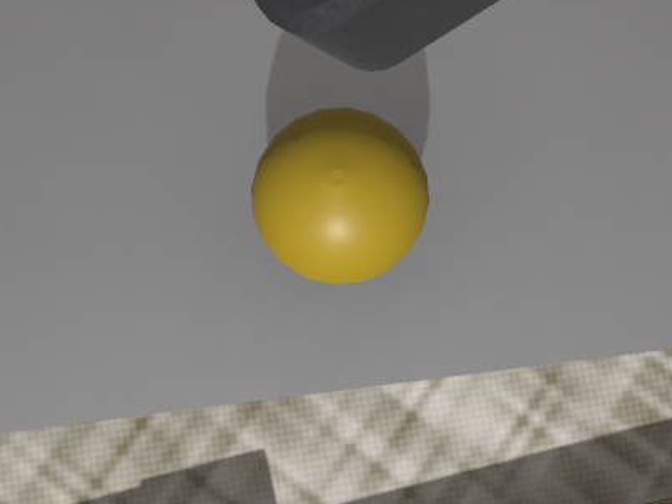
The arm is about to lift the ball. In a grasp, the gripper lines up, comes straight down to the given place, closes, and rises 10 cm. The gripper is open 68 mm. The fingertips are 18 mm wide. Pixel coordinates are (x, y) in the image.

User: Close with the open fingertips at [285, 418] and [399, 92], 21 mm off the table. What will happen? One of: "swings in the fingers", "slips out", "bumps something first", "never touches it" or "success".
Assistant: success
